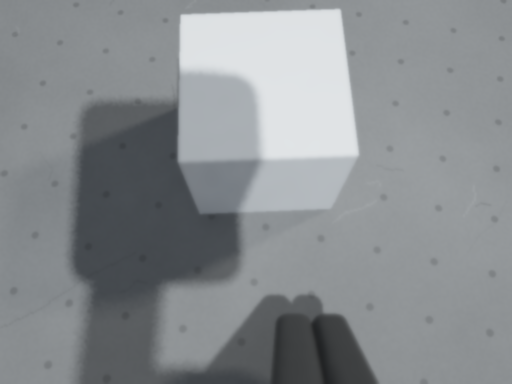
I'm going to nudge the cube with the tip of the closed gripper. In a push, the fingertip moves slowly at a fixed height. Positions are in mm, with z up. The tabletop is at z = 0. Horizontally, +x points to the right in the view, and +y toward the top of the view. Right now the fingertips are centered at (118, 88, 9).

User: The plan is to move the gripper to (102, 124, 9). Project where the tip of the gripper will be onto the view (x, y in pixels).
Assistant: (231, 176)

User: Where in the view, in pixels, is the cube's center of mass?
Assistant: (263, 121)

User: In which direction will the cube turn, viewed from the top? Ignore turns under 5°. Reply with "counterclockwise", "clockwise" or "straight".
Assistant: clockwise

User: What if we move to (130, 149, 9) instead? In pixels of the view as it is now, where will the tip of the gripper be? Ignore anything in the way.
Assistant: (347, 76)

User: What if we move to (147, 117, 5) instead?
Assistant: (431, 214)
